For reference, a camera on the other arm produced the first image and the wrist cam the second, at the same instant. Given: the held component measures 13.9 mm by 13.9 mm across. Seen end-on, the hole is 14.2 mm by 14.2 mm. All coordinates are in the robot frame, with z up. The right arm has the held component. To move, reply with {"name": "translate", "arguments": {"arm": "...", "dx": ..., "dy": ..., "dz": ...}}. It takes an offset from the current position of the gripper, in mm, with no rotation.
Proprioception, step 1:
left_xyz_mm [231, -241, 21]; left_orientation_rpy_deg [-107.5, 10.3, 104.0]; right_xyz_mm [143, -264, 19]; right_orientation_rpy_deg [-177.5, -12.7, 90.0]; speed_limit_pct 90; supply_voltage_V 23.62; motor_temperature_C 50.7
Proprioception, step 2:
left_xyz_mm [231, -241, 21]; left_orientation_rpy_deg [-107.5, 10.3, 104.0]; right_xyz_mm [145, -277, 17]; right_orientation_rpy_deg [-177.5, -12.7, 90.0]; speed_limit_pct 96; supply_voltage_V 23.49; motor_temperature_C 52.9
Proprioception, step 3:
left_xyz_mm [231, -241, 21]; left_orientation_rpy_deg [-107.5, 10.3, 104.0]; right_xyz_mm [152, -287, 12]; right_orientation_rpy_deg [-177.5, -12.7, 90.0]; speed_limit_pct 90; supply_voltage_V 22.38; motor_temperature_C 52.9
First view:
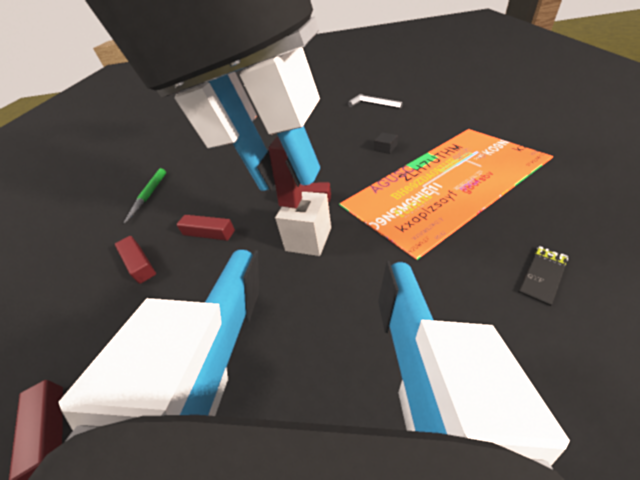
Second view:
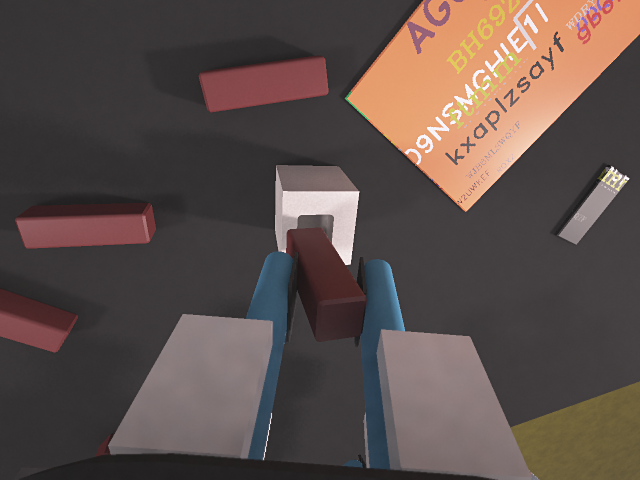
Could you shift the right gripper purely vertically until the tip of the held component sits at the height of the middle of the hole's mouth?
{"name": "translate", "arguments": {"arm": "right", "dx": 0, "dy": 0, "dz": -5}}
